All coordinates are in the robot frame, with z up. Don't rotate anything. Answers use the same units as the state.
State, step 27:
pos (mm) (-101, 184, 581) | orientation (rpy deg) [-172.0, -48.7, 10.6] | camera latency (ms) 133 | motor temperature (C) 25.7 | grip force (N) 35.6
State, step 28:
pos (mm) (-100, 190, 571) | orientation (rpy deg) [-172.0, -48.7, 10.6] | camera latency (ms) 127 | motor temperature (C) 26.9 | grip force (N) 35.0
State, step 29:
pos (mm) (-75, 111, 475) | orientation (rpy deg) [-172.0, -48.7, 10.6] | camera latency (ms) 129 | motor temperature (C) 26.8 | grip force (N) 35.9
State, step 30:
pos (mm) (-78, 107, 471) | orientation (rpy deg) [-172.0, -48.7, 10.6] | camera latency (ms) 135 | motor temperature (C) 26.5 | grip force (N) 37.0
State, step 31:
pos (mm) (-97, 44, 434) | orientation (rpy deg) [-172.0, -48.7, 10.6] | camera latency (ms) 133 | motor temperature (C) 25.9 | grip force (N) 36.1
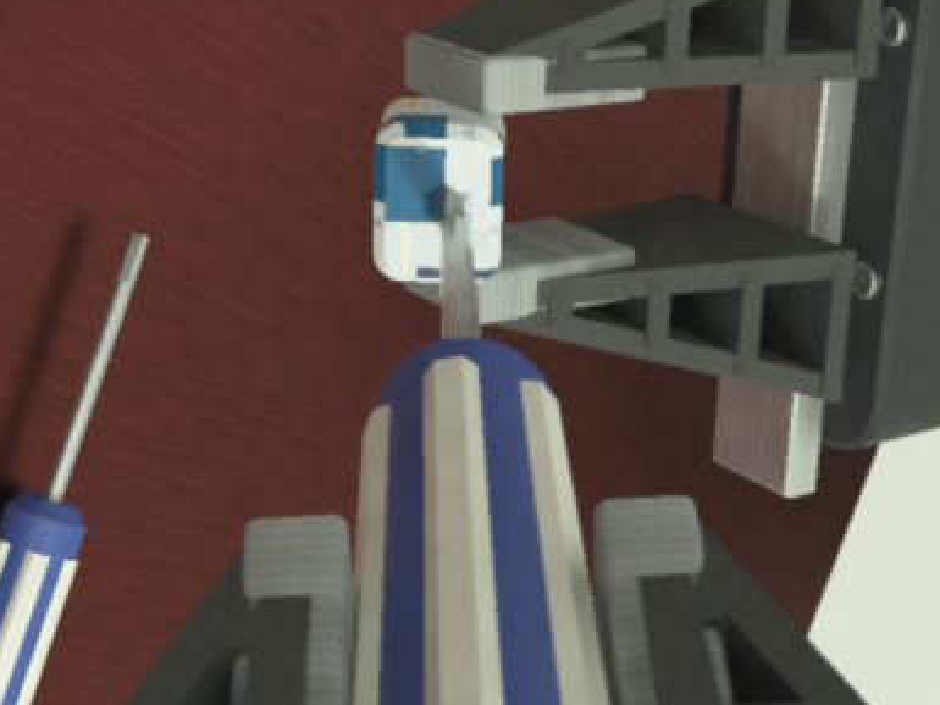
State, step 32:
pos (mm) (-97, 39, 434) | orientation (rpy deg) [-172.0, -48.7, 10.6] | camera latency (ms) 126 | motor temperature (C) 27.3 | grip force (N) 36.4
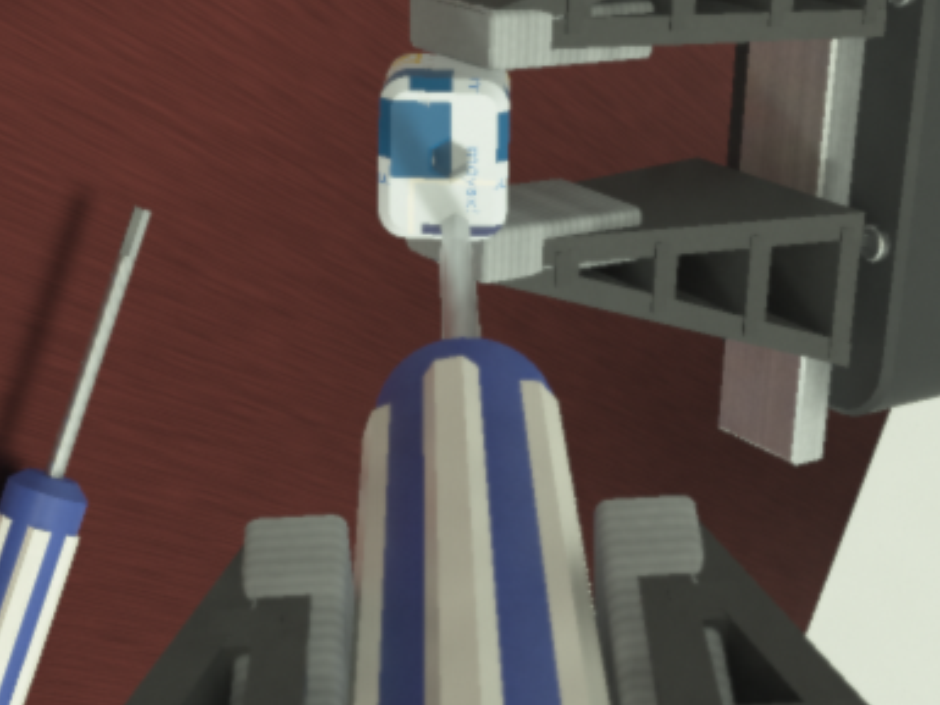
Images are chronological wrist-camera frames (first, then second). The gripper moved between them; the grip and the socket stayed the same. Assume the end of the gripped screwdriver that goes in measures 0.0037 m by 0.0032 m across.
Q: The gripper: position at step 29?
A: (-75, 111, 475)
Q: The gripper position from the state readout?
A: (-97, 39, 434)
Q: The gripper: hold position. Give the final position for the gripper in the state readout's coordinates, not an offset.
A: (-97, 39, 434)
